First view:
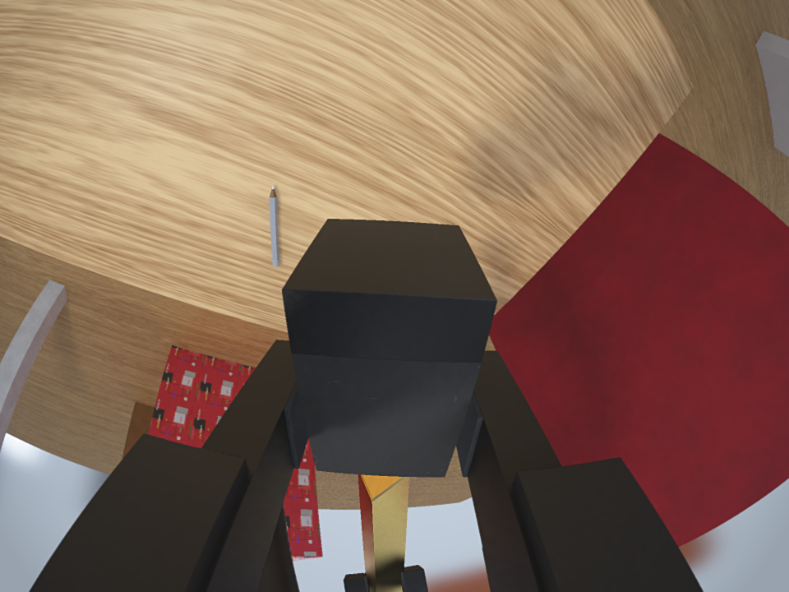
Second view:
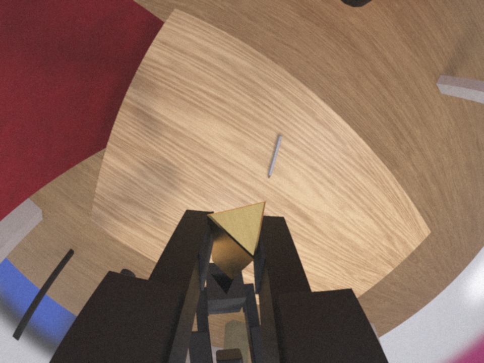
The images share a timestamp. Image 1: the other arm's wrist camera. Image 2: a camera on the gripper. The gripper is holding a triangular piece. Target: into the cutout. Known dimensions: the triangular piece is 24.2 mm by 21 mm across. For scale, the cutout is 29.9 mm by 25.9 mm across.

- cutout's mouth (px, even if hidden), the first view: (383, 421)
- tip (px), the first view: (379, 479)
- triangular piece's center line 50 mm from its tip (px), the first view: (380, 545)
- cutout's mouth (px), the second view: (224, 279)
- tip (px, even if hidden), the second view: (227, 265)
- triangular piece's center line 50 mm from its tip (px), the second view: (231, 255)
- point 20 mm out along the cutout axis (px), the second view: (225, 272)
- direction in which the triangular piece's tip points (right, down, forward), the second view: [-0.11, 0.49, 0.86]
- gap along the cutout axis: 39.8 mm
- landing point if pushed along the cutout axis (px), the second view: (225, 281)
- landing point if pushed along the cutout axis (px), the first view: (381, 426)
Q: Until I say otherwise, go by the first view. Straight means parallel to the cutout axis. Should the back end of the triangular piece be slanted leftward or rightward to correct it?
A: It should be slanted leftward.
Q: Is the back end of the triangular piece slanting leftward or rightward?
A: It slants rightward.
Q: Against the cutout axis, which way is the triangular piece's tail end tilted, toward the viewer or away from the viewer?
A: toward
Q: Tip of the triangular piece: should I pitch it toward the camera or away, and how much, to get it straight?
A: Toward, 20°
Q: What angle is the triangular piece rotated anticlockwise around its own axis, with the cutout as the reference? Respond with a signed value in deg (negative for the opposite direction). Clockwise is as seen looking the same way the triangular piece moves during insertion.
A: 10
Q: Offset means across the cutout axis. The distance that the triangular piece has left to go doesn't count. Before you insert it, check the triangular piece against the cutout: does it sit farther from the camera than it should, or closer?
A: Closer
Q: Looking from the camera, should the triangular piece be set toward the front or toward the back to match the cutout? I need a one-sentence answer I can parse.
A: It should be set toward the back.
